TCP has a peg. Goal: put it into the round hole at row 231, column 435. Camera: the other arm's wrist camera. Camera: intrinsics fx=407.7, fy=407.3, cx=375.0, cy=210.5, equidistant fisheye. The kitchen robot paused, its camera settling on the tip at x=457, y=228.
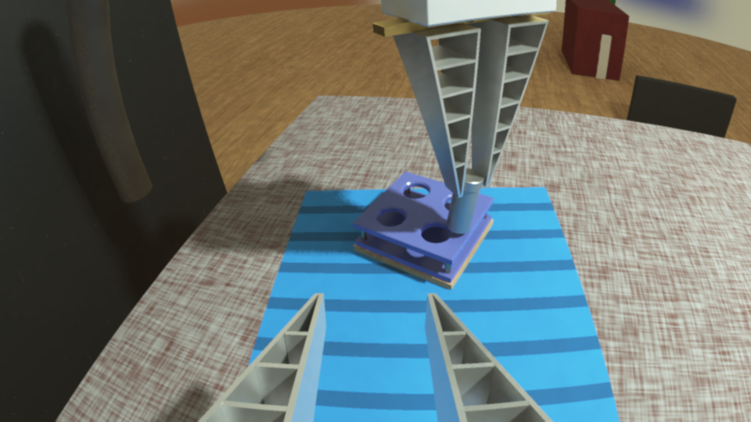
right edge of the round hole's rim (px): x=450, y=232
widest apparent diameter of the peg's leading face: 19 px
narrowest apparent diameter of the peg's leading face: 11 px
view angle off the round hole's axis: 48°
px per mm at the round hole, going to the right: 1.3
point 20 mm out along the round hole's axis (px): x=436, y=211
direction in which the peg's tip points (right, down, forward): [-0.07, 0.82, 0.57]
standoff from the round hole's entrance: 3.0 mm
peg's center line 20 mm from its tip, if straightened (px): x=458, y=207
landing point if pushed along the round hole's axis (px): x=457, y=231
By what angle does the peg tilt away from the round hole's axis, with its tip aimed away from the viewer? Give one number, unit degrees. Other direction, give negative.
-6
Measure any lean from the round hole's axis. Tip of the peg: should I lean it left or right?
Right.
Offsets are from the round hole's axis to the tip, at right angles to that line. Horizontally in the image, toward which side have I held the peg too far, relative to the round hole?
The right.
